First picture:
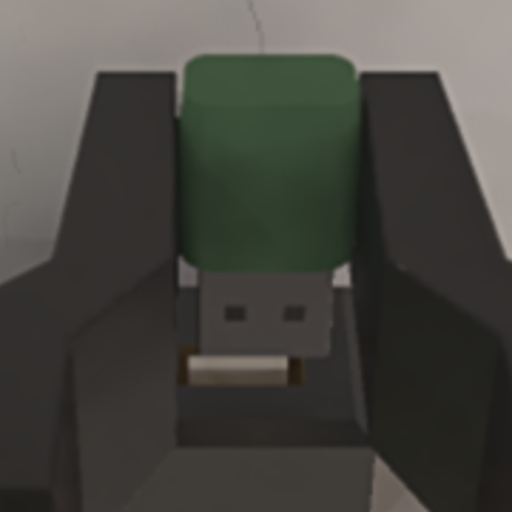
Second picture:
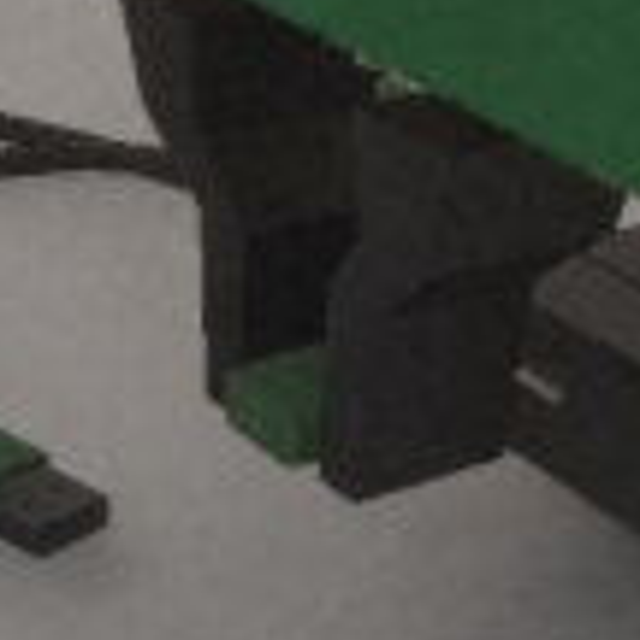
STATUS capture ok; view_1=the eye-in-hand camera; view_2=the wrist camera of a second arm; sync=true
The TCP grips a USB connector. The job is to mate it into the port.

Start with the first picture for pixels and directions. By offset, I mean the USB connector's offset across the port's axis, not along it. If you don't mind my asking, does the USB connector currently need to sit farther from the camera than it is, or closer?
farther
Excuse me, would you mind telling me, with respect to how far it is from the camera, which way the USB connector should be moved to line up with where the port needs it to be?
Farther from the camera
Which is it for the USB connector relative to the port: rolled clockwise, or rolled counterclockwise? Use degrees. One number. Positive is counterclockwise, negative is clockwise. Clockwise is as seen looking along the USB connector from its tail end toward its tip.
0
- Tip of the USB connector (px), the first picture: (262, 339)
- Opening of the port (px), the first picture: (238, 364)
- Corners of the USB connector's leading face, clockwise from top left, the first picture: (198, 321), (325, 321), (329, 358), (198, 358)
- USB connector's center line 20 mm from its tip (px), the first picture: (267, 174)
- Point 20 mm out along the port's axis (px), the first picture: (241, 208)
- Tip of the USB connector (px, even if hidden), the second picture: (475, 358)
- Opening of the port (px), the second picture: (529, 378)
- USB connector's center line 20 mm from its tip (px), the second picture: (335, 398)
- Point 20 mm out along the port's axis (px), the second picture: (395, 418)
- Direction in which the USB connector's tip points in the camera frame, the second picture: [0.79, -0.30, 0.53]
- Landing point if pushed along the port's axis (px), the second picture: (521, 345)
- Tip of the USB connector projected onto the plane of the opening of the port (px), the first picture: (261, 392)
